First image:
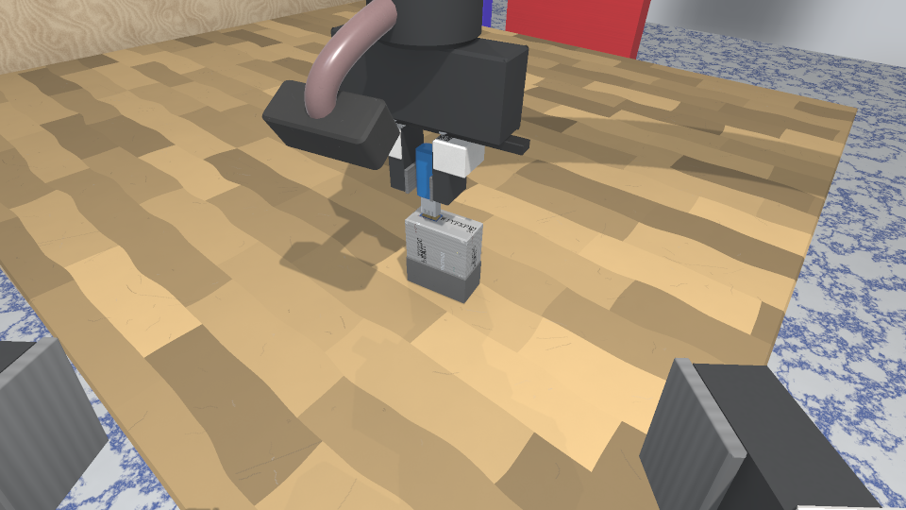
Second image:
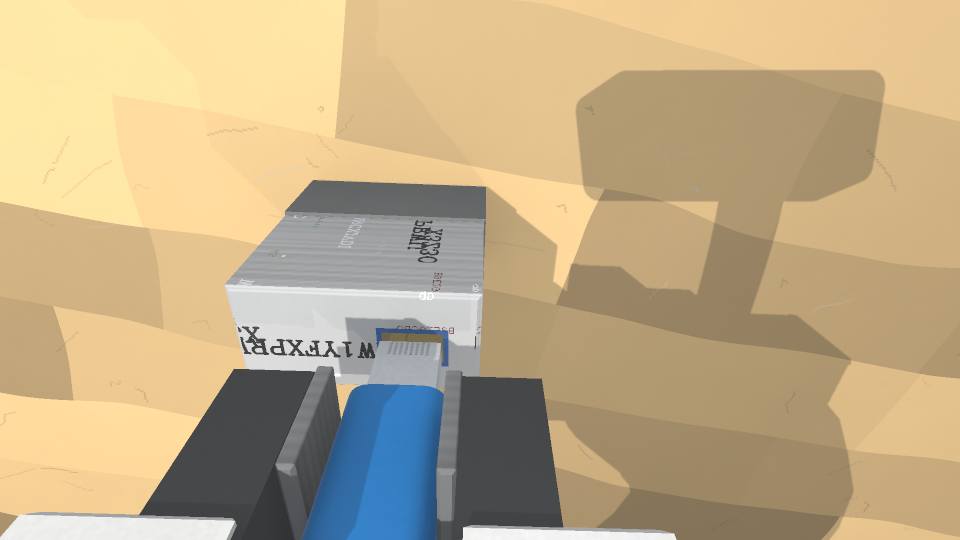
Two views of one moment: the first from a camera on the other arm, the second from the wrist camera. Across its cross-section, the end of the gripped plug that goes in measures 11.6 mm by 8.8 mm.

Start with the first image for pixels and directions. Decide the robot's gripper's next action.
It's lined up and straight, so slide it straight in.
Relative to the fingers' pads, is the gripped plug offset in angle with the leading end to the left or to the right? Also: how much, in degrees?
0°
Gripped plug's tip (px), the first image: [430, 212]
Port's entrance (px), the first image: [431, 215]
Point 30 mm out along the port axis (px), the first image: [430, 177]
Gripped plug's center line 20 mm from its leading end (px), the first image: [430, 187]
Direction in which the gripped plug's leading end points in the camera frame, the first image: [-0.02, 0.78, 0.63]
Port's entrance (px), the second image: [412, 347]
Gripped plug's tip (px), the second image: [411, 354]
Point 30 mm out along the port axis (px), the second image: [385, 479]
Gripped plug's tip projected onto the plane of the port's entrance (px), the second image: [412, 347]
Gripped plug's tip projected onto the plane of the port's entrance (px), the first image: [430, 215]
